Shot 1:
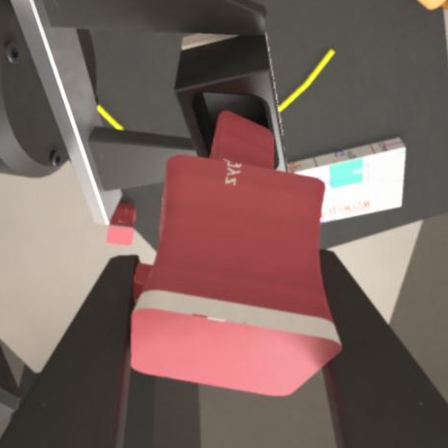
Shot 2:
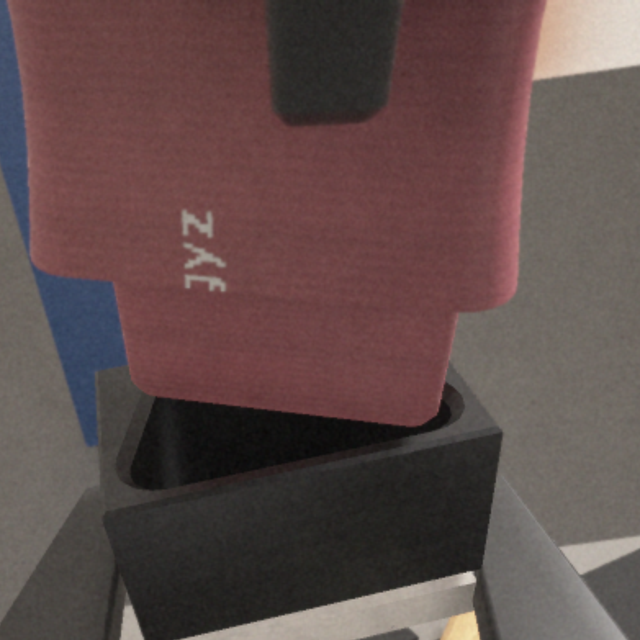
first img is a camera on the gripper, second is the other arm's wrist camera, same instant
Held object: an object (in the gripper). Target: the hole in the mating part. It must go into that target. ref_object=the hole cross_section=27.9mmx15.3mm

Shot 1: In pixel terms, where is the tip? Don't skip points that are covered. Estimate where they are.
(238,155)

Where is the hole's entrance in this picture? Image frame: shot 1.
(236,142)

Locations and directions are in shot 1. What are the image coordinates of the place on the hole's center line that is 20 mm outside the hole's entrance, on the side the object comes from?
(237,206)

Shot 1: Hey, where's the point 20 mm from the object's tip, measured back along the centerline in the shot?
(232,226)

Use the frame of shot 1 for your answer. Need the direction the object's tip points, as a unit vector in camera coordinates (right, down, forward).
[0.14, -0.77, 0.62]

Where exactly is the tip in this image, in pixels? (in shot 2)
(289,364)

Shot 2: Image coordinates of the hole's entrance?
(278,395)

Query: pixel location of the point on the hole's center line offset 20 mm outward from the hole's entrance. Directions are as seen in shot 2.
(256,177)

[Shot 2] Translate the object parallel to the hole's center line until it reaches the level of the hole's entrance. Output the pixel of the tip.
(291,393)

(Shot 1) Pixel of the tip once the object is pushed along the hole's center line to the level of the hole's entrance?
(237,146)

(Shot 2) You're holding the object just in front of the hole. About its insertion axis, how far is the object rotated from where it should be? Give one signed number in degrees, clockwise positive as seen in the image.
+23°

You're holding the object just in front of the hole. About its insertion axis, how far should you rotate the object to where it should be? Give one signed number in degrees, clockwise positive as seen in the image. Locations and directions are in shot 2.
-23°

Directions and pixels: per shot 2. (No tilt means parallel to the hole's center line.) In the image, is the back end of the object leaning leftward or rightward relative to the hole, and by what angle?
Rightward, 4°

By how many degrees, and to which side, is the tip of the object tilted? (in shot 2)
4° to the left

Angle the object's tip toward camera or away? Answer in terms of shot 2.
toward

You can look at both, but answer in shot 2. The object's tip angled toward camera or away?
away

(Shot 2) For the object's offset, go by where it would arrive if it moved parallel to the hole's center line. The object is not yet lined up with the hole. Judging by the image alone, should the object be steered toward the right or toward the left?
Toward the left

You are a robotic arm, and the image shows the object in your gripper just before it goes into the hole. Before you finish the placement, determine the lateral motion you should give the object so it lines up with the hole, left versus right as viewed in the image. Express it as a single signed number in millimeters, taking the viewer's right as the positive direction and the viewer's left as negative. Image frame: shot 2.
-1 mm

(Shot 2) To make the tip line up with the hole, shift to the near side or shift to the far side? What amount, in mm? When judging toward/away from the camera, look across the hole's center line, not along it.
0 mm

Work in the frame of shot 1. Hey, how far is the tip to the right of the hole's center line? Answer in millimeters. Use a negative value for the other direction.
0

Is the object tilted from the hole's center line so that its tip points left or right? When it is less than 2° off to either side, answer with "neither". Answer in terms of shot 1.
right

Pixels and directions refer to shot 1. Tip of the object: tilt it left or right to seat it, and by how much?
Left by 4°
